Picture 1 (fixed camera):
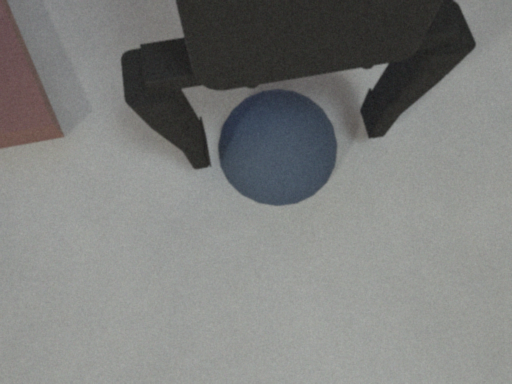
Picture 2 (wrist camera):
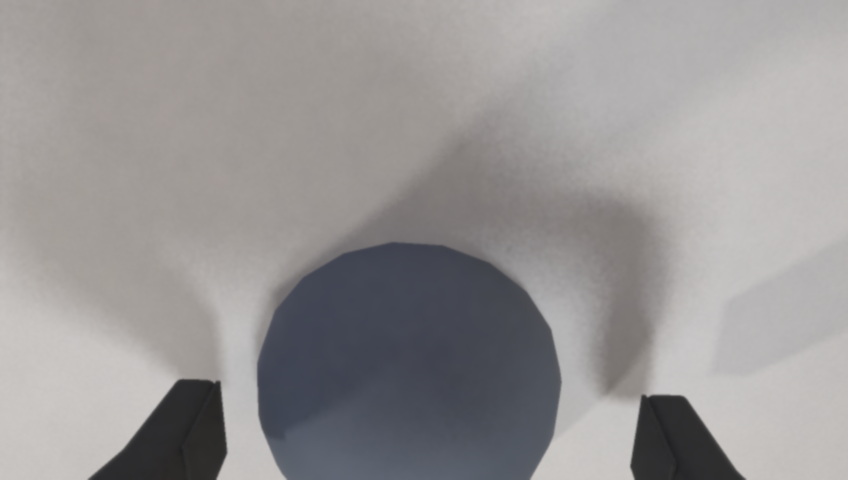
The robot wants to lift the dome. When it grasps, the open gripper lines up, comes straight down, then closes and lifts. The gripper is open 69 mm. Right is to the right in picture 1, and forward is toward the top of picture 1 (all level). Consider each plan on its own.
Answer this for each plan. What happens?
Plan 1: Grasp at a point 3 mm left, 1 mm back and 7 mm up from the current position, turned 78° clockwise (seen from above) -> It slips out of the fingers as they lift.
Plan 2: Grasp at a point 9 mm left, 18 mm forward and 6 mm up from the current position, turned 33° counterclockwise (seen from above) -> It slips out of the fingers as they lift.
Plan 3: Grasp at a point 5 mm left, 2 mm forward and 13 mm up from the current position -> It slips out as the fingers close.
